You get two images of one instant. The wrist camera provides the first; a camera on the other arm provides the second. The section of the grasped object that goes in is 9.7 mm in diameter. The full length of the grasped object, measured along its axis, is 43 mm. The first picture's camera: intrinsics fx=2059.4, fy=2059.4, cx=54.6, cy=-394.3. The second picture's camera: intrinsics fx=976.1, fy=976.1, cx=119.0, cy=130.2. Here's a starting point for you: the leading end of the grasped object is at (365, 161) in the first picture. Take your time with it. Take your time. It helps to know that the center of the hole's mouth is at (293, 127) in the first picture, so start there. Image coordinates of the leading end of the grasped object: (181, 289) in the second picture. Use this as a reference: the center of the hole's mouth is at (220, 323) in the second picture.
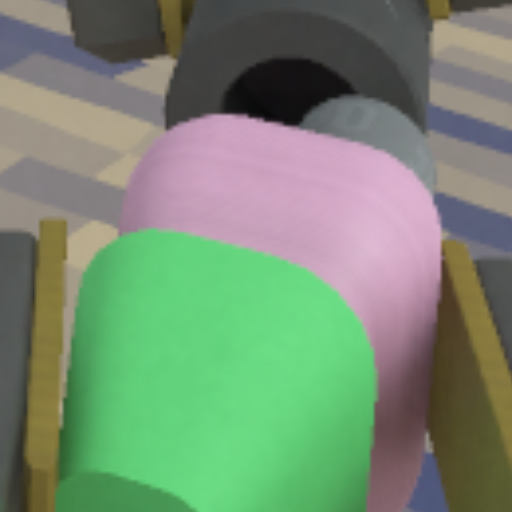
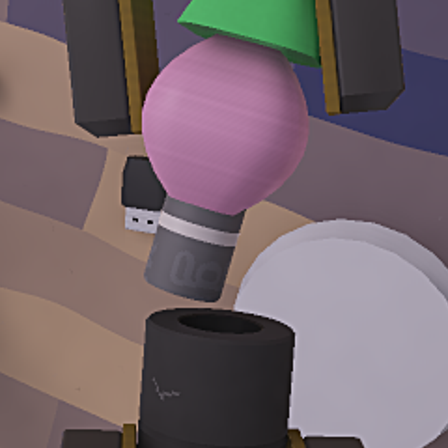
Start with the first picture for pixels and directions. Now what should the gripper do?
Swing the grasped object's tail end 11.4 degrees to the right and 2.7 degrees toward the viewer, pivoting on its tip. Shift the grasped object 5.1 mm to the left. Then guide it straight in.

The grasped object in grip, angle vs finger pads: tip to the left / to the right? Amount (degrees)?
Right, 21.4 degrees

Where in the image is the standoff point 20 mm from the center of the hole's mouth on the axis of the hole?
(263, 281)

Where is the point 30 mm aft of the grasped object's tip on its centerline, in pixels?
(220, 422)

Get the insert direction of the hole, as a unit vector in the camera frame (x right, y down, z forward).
[0.20, -0.21, 0.96]

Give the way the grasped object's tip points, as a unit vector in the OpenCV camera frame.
[0.39, -0.22, 0.89]

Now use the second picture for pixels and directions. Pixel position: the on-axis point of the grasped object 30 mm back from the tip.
(250, 50)

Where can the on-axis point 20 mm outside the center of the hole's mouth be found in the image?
(233, 156)

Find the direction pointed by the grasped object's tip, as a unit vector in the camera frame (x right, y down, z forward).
[-0.27, 0.96, 0.05]

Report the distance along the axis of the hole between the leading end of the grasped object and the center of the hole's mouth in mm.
3.5 mm

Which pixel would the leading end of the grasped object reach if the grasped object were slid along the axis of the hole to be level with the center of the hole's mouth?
(178, 317)

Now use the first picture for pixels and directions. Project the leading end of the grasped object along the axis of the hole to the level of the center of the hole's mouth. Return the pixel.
(368, 137)
